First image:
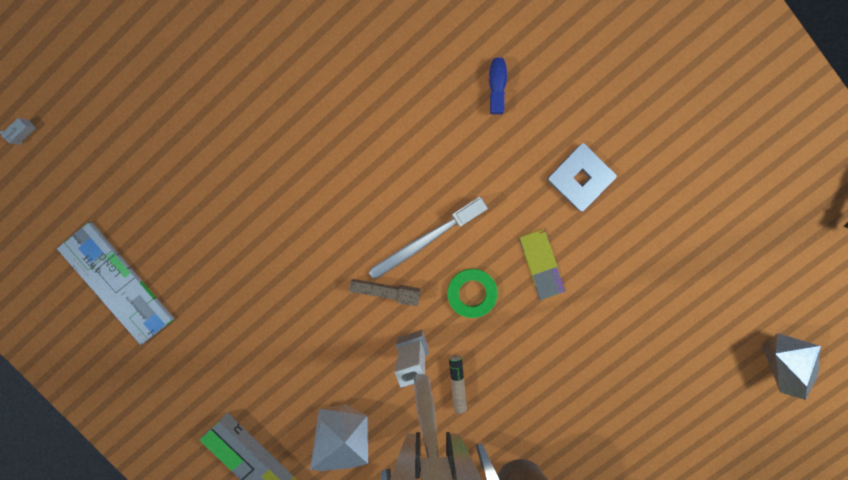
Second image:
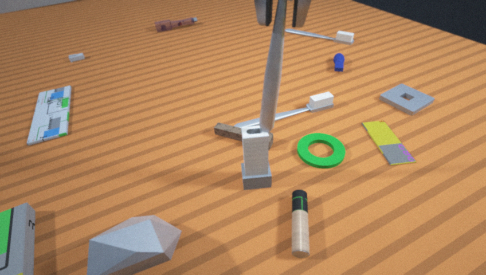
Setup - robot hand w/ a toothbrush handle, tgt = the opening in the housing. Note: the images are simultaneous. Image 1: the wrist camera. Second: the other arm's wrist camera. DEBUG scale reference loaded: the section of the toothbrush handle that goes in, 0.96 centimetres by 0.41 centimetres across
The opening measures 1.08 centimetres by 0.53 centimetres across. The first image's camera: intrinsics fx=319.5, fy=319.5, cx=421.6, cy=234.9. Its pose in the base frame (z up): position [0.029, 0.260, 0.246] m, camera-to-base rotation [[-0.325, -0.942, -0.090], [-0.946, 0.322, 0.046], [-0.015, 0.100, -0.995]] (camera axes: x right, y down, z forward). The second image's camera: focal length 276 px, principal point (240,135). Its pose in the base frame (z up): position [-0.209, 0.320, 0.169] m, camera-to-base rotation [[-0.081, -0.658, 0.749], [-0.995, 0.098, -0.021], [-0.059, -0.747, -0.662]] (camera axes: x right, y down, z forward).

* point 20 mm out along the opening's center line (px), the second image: (253,106)
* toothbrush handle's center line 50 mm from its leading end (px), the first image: (427,420)
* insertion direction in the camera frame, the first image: [0.01, -0.10, 0.99]
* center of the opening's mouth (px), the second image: (254,131)

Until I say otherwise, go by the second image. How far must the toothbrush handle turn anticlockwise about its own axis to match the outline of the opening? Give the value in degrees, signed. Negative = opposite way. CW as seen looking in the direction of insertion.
+18.9

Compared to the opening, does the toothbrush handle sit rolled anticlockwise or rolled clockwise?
clockwise
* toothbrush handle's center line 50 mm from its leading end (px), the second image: (275,55)
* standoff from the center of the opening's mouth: 0.06 cm
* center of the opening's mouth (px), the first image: (409,376)

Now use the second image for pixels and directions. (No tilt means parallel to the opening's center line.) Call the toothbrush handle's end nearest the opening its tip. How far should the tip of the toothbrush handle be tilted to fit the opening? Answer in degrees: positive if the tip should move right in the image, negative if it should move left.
+6.0°

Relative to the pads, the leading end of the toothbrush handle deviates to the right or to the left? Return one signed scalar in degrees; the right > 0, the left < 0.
-4.0
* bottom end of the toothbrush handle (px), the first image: (420,375)
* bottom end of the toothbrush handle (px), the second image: (265,130)
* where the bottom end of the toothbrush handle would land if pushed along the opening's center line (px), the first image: (420,375)

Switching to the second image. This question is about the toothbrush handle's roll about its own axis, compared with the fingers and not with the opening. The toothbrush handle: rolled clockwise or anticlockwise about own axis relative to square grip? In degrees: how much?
anticlockwise, 0.2 degrees

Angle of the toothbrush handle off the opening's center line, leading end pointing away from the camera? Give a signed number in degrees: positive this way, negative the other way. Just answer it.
-4.7

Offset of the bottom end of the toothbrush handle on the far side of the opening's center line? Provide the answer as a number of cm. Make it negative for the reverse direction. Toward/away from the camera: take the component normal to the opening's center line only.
-0.06
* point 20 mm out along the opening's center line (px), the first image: (407,394)
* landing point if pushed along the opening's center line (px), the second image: (265,131)
